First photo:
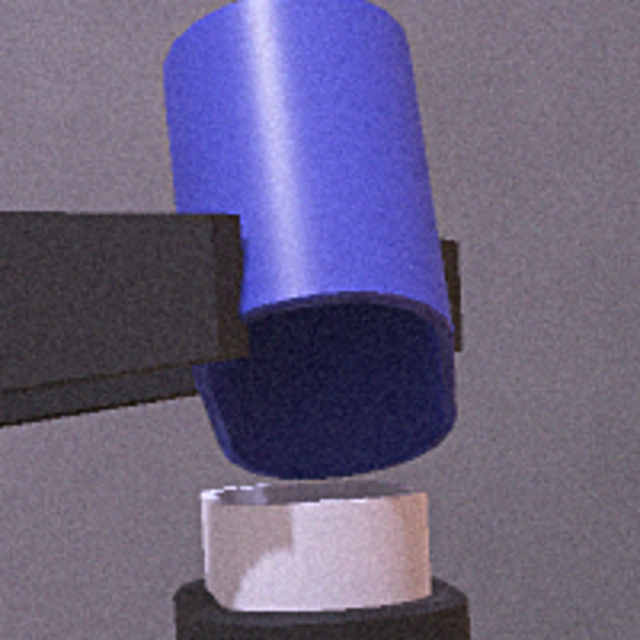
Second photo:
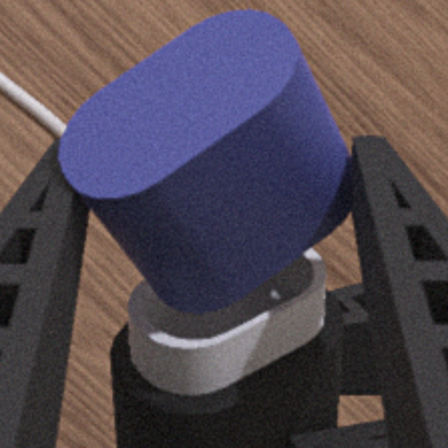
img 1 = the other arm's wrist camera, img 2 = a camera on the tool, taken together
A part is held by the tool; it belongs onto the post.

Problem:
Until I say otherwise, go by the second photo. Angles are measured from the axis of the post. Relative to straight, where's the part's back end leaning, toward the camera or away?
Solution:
It's leaning toward the camera.
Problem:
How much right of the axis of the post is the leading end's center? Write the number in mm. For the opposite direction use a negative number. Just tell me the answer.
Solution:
3.2
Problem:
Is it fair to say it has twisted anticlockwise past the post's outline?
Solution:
No
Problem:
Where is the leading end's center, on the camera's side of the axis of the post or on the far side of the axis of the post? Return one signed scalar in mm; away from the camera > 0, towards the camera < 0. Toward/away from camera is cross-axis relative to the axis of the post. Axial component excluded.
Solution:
4.5
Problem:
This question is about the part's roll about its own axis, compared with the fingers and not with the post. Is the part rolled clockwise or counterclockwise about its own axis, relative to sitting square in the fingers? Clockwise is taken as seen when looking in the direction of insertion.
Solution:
Counterclockwise
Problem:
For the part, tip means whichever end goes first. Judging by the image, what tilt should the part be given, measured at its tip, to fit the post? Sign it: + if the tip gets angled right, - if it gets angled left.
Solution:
-21°
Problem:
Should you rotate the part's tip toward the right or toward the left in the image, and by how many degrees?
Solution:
Toward the left, 21°
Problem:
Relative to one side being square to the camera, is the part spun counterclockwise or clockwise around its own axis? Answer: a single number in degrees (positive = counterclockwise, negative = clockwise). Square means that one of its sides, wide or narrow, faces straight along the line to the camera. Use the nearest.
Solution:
5
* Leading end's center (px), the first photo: (331, 398)
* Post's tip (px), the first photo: (308, 492)
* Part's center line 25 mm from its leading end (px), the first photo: (298, 139)
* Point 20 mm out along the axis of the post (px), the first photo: (294, 254)
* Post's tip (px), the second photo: (229, 285)
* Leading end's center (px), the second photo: (251, 221)
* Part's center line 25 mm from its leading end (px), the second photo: (182, 109)
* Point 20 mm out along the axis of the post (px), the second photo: (228, 167)
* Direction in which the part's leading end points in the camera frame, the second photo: [0.37, 0.65, 0.67]
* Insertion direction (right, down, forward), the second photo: [0.01, 0.87, 0.49]
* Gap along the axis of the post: 7.9 mm
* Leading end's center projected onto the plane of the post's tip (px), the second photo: (250, 266)
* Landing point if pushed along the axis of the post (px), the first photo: (336, 494)
